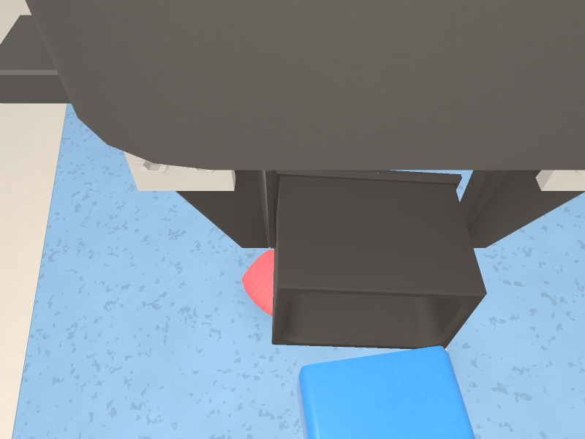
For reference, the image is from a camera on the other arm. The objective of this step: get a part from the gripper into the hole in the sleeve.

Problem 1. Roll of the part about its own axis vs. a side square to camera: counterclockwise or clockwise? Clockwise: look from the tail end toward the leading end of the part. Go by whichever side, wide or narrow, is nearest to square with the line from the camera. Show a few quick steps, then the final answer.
Across its leading end, its midline runs from (299, 374) to (434, 354)
Square to the camera, that would run from (300, 377) to (437, 350)
So it's rolled about 12° clockwise
=> clockwise
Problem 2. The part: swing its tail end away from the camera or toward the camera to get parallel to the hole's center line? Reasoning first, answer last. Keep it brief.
If it were straight, the part would be seen about 67° from end-on
It's seen about 78° from end-on
Its tail end leans 78 - 67 = 11° away from the camera, so its leading end points toward the camera
=> toward
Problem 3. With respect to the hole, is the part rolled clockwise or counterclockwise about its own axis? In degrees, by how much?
counterclockwise, 4°
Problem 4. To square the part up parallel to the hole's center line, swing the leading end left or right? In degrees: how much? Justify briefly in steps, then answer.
Leading end at (368, 364)
10 mm back along its center line: (379, 413)
If it were straight, that would be at (373, 412)
The difference has a component of 5.8 px right
At about 5.0 px/mm, that's 5.8 / 5.0 = 1.2 mm
Its tail end leans asin(1.2 / 10) = 7° that way, so its leading end points left
=> right, 7°
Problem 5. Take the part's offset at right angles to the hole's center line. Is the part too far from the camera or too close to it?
Too far from the camera, by 6.2 mm.
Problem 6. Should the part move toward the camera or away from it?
toward
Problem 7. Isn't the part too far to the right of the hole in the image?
No
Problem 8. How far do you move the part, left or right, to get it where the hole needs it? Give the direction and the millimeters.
1.4 mm right
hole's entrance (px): (370, 322)
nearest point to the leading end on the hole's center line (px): (373, 351)
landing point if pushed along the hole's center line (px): (365, 335)
